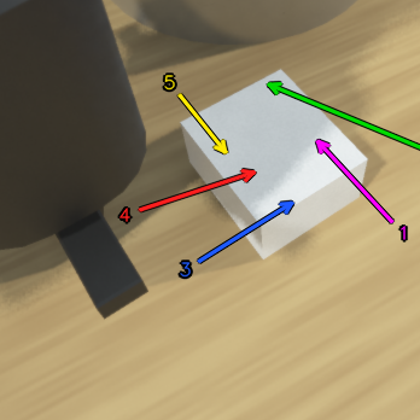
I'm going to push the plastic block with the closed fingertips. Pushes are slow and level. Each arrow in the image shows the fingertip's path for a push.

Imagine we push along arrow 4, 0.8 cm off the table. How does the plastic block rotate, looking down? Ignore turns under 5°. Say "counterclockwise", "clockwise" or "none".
none
